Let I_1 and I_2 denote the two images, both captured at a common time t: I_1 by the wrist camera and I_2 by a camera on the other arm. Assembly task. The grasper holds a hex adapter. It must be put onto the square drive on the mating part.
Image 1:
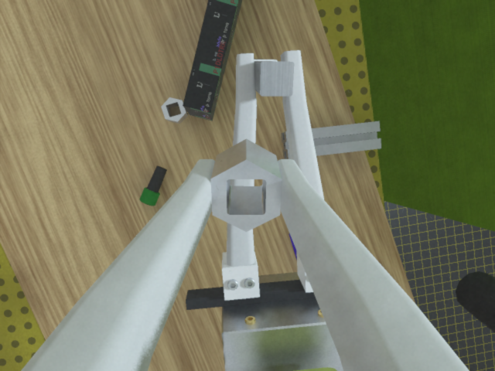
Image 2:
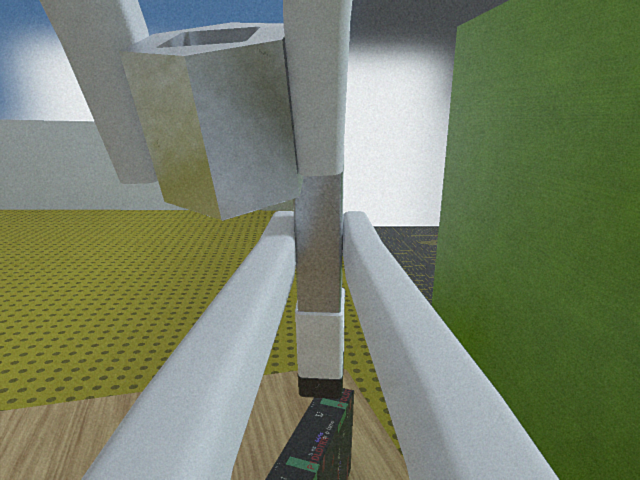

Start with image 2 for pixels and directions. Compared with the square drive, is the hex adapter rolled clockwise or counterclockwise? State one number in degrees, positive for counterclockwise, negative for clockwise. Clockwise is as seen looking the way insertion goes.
1
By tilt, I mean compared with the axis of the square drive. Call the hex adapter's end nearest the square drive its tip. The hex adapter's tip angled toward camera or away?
away
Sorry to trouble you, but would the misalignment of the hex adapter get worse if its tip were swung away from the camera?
Yes
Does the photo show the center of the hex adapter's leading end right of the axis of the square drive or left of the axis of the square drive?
left
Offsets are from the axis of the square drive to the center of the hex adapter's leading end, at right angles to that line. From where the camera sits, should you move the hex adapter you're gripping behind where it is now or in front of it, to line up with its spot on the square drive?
Behind
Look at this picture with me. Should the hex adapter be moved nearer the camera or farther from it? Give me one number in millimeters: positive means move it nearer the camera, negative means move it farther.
-32.5 mm
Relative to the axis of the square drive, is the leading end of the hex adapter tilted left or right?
right
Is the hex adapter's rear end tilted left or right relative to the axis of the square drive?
left
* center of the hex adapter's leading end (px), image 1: (246, 170)
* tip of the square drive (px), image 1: (276, 79)
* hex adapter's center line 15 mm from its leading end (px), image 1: (246, 186)
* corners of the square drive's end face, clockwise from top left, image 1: (260, 61), (294, 61), (292, 96), (259, 96)
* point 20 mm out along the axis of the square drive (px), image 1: (285, 82)
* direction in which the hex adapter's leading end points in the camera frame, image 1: [0.00, -0.40, 0.92]
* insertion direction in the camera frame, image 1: [-0.06, -0.34, 0.94]
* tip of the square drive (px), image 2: (318, 151)
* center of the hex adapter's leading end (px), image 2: (239, 182)
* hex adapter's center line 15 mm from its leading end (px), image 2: (223, 99)
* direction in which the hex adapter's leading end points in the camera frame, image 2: [0.07, 0.83, 0.55]
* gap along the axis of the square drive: 6.0 mm
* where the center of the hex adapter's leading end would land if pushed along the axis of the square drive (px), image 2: (242, 212)
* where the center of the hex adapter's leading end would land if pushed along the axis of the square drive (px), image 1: (245, 166)
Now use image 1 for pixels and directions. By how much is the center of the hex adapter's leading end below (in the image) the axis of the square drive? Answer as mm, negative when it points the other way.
34.6
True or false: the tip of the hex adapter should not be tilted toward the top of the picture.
True
